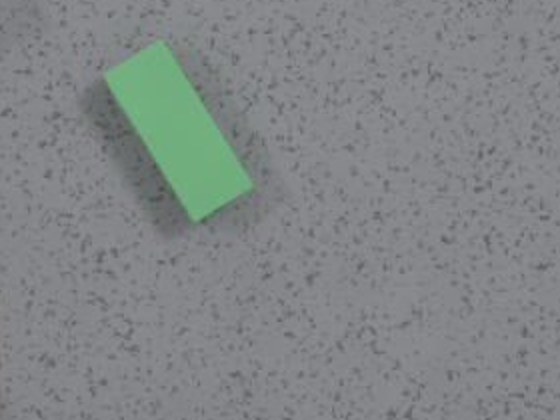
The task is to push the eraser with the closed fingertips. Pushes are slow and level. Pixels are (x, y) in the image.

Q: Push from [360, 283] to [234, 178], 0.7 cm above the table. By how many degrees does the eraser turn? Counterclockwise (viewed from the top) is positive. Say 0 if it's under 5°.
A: 0
